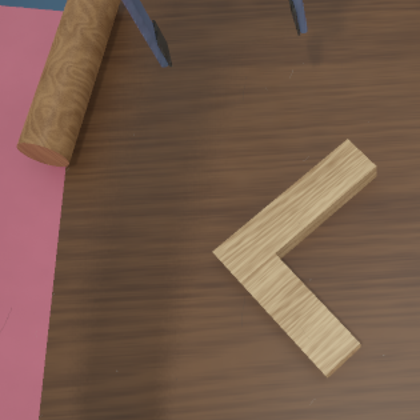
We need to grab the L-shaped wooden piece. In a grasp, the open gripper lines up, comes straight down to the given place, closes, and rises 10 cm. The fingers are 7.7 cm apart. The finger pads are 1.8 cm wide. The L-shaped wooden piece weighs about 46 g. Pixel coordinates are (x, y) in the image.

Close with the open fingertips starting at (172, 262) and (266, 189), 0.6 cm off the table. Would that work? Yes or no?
No
